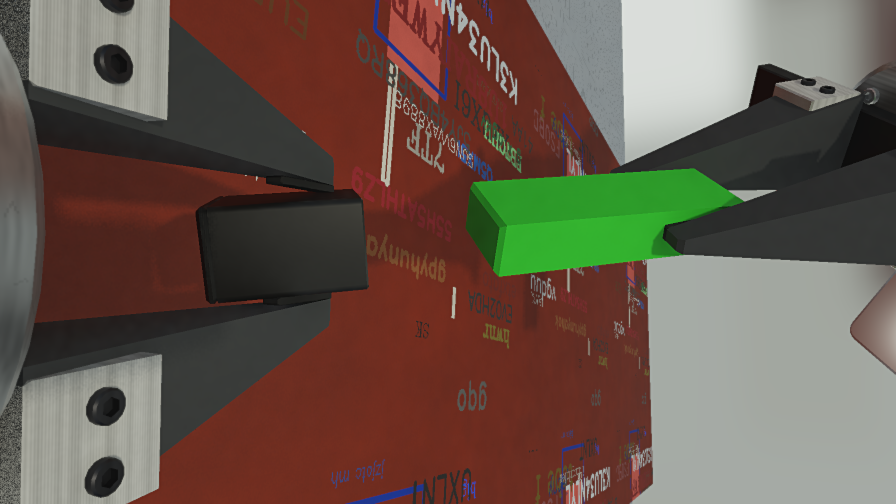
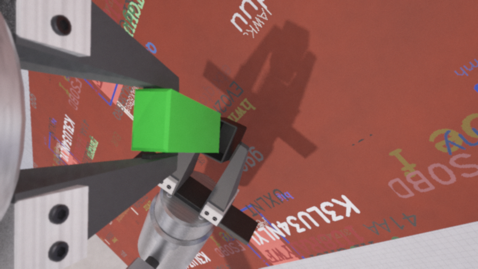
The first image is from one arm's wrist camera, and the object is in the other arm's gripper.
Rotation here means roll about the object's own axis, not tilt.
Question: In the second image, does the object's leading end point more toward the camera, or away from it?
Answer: away
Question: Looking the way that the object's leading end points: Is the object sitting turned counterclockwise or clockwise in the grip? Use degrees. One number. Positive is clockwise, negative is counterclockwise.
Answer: 0
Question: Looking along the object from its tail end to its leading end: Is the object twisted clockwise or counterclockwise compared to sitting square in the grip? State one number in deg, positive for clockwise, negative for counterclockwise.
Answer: 0
